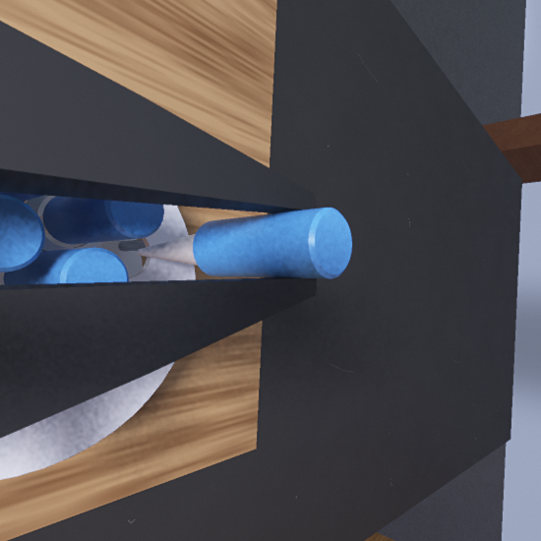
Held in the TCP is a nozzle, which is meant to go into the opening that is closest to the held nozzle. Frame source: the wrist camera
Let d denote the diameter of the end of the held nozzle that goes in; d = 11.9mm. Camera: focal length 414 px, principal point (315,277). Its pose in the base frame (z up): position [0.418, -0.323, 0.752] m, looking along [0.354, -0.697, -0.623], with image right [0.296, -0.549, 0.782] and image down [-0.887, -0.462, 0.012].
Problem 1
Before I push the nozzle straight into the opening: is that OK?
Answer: Yes. It's lined up and straight, so push it straight in.

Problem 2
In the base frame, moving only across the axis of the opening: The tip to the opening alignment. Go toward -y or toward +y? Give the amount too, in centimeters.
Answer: 0.09 cm +y

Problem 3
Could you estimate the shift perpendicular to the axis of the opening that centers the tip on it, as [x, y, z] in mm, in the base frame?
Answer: [-0.6, 0.9, 0.0]

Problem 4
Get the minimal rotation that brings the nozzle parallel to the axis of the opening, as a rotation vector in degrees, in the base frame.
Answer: [0, 0, 0]

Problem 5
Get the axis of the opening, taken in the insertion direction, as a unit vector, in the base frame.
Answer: [0.00, 0.00, -1.00]
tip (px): (139,252)
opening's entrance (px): (127,252)
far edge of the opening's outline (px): (150,251)
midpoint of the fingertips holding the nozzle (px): (307,245)
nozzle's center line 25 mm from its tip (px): (178,250)
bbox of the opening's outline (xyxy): [101, 227, 150, 278]
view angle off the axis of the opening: 27 degrees
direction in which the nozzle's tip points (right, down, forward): [-0.78, -0.01, 0.62]
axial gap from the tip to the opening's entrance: 0.73 cm
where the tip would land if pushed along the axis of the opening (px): (130,252)
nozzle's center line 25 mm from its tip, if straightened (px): (178,250)
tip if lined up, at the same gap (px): (136,252)
